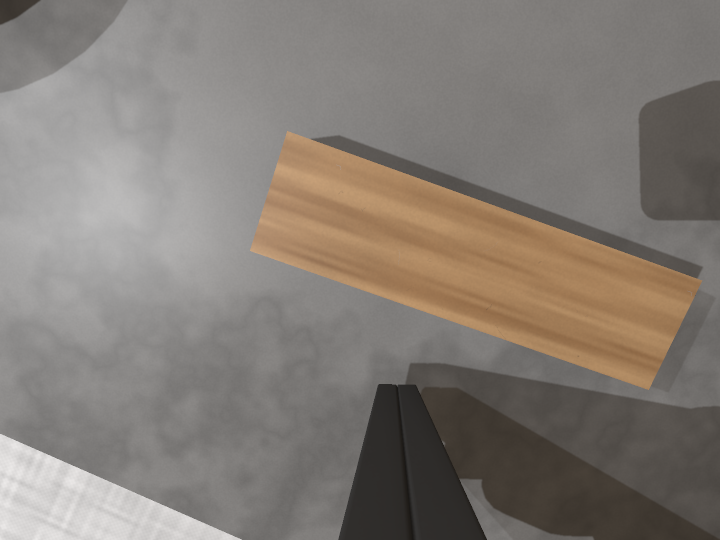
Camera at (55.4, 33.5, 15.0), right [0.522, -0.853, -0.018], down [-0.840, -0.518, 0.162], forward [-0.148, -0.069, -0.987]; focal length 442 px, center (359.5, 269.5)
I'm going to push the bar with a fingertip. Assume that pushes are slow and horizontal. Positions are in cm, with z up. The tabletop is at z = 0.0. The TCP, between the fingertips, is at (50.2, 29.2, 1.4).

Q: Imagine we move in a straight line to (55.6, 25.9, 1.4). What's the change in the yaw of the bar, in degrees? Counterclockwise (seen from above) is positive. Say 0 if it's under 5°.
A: 16

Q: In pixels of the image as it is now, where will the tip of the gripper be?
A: (575, 321)

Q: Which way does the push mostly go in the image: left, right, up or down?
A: right

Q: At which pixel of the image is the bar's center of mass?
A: (467, 260)

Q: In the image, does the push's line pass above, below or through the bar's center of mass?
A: Below it
